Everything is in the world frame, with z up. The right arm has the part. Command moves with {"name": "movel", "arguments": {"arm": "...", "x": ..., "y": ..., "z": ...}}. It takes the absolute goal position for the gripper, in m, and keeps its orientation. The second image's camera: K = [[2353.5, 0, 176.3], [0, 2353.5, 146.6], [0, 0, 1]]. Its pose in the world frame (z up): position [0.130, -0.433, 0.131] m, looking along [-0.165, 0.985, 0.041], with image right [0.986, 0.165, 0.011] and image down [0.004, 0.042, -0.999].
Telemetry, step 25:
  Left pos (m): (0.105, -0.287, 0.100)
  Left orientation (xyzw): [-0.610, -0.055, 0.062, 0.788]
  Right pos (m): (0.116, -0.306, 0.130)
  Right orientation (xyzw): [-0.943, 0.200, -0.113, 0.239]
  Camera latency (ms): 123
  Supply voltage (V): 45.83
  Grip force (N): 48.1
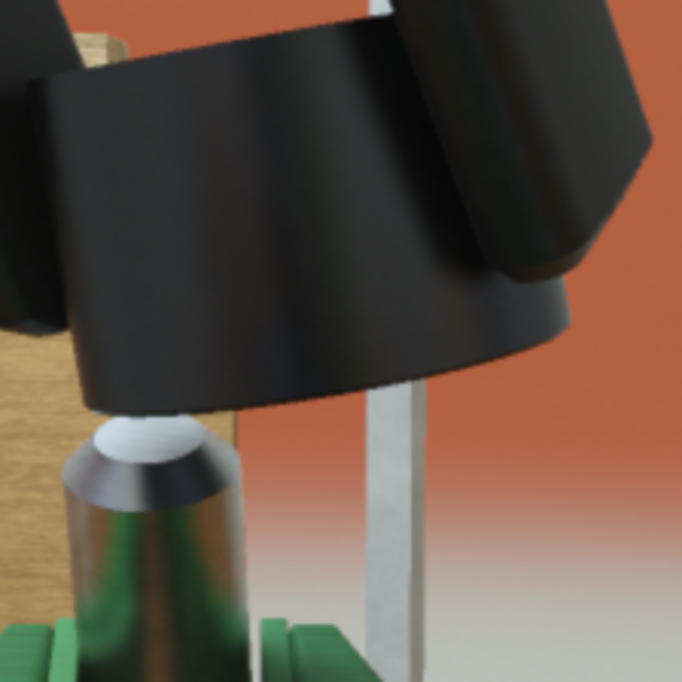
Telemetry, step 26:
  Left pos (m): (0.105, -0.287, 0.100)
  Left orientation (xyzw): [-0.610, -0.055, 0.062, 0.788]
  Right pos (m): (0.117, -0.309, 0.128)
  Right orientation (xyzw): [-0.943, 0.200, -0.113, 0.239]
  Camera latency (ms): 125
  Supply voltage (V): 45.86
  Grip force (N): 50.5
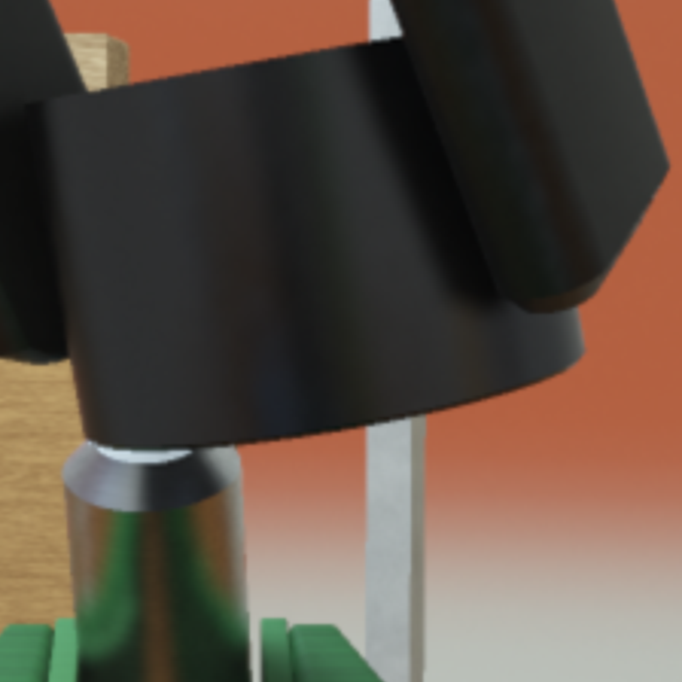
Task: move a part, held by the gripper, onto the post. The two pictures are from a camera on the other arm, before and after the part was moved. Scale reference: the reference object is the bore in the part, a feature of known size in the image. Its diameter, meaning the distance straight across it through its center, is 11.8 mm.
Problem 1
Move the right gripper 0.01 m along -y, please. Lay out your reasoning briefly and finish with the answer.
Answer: Now at (0.117, -0.309, 0.128)
Move by (0.000, -0.010, 0.000)
x: 0.117 + 0.000 = 0.117
y: -0.309 - 0.010 = -0.319
z: 0.128 + 0.000 = 0.128
Final answer: {"name": "movel", "arguments": {"arm": "right", "x": 0.117, "y": -0.319, "z": 0.128}}
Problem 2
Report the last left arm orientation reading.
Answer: [-0.610, -0.055, 0.062, 0.788]
